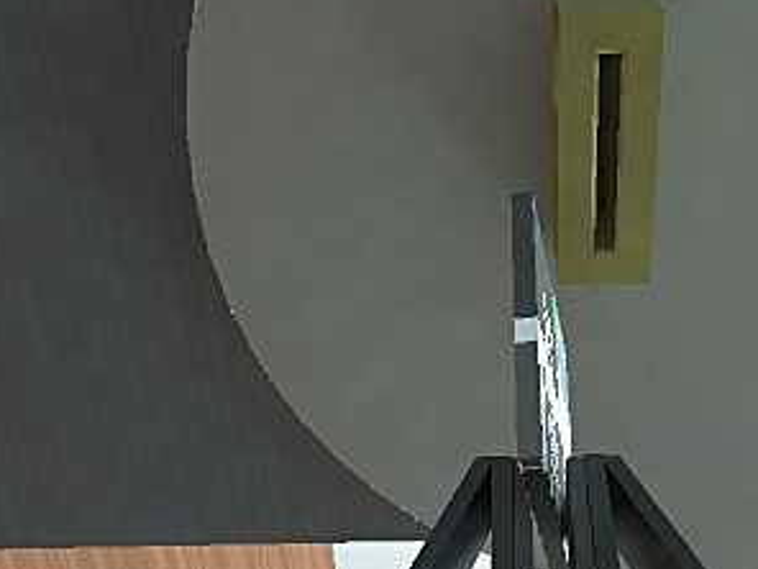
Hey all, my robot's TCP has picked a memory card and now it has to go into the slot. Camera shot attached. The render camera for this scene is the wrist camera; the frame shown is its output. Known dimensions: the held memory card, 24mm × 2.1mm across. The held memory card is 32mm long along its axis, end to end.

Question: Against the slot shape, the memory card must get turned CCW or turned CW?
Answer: CW

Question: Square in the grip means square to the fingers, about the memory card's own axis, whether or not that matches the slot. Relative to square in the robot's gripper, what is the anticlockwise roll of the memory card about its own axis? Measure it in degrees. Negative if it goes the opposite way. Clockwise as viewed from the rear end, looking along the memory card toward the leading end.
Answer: 9

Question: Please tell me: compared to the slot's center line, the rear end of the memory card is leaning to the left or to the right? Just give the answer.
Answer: left

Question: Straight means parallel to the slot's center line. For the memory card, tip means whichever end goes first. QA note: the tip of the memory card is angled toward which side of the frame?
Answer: Right

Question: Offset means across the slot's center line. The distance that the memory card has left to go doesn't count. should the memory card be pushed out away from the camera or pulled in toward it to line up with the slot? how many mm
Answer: pulled in toward the camera, 5 mm

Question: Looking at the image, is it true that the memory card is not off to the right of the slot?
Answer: Yes

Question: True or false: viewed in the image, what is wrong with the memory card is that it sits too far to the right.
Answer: False

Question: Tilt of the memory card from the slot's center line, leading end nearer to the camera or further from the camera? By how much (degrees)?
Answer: nearer, 19°

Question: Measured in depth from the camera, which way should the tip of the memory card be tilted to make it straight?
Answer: Away from the camera

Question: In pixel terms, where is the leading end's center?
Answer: [540, 276]

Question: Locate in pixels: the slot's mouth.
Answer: [607, 157]

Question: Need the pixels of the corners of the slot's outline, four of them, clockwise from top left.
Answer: [599, 54], [622, 54], [615, 251], [594, 251]

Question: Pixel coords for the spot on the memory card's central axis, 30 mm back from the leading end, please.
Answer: [551, 518]

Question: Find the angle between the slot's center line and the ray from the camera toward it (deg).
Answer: 20°

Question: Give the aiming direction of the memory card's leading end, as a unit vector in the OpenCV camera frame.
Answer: [-0.02, -0.74, 0.67]

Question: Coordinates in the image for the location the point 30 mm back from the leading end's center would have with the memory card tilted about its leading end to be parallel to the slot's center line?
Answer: [552, 436]

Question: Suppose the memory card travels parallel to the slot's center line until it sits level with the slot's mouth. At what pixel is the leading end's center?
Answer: [534, 209]

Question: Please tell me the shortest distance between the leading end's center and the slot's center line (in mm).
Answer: 11 mm
